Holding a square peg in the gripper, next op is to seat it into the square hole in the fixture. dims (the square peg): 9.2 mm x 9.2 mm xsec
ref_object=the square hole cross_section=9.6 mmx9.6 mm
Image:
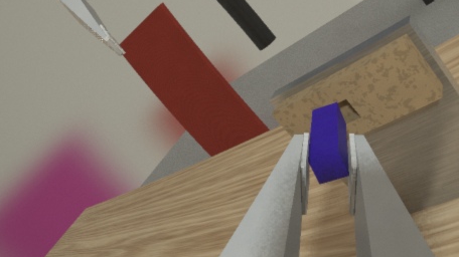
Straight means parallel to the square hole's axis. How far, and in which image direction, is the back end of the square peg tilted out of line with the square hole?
10° to the right

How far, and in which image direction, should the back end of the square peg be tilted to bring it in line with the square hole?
10° to the left

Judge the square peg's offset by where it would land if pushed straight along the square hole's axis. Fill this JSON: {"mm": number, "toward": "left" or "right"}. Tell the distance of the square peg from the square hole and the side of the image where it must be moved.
{"mm": 4.4, "toward": "right"}

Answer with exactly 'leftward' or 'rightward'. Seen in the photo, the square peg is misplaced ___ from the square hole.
leftward

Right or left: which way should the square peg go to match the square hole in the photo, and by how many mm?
Right, 4.4 mm

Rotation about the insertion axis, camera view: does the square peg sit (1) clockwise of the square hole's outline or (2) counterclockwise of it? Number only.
1

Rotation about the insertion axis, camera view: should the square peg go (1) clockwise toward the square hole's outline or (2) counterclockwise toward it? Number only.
2

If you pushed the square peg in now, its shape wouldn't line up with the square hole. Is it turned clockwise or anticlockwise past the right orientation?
It's turned clockwise past it.

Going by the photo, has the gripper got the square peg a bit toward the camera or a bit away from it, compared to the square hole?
A bit toward the camera, 3.1 mm.

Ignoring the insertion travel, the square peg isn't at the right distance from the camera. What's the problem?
It's too close to the camera.

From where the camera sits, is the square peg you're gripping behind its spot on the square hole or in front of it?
In front

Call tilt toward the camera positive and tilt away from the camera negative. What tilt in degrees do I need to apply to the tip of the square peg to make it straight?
+14°

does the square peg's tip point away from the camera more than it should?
yes

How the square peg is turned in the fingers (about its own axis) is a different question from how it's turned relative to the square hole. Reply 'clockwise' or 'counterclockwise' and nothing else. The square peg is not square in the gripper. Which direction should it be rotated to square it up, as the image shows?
clockwise

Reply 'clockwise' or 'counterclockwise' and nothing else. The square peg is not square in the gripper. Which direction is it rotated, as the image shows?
counterclockwise
